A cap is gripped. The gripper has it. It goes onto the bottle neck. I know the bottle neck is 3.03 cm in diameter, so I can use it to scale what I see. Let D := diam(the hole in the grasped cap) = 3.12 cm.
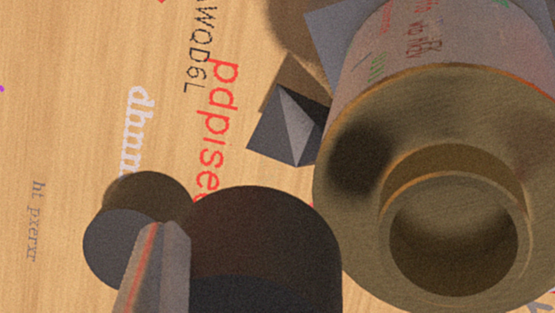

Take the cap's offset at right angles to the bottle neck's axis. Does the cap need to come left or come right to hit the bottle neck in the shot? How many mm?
Right, 37.2 mm

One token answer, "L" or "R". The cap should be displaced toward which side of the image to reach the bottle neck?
R

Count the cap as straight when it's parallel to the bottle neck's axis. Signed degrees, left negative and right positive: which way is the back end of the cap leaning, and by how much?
+6°

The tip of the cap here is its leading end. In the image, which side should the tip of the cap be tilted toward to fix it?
Right

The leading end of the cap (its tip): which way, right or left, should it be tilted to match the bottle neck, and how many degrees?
Right, 6°

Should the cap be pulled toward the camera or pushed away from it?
pulled

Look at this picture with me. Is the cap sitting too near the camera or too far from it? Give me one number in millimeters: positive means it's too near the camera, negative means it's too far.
-6.0 mm

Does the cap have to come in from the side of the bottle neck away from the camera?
Yes
